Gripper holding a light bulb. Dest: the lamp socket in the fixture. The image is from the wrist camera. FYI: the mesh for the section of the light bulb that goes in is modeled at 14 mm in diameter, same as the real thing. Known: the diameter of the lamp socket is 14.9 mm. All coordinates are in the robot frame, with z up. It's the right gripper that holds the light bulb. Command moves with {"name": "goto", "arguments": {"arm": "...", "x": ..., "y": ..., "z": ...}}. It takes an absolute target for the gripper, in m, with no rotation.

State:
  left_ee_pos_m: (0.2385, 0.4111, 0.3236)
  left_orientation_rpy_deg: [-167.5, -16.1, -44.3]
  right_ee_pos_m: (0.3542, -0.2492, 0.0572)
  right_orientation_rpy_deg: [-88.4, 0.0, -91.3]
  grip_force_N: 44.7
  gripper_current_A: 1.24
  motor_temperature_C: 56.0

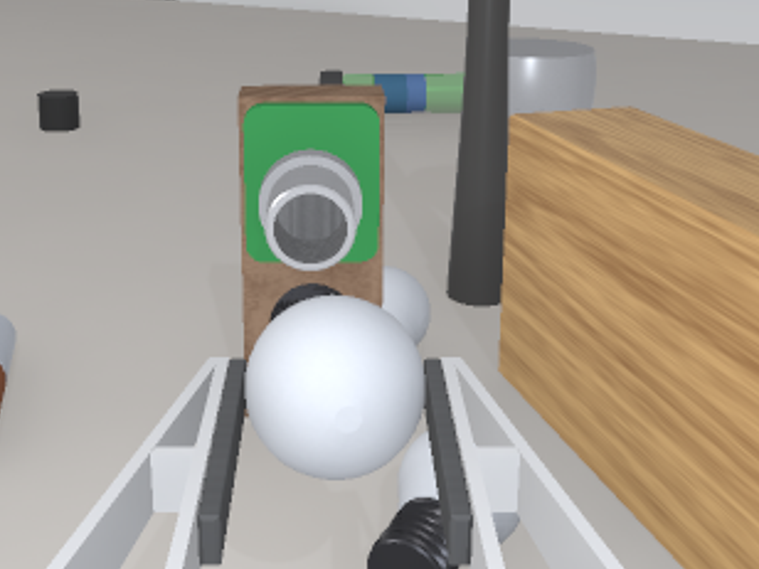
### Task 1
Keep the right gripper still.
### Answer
{"name": "goto", "arguments": {"arm": "right", "x": 0.3542, "y": -0.2492, "z": 0.0572}}
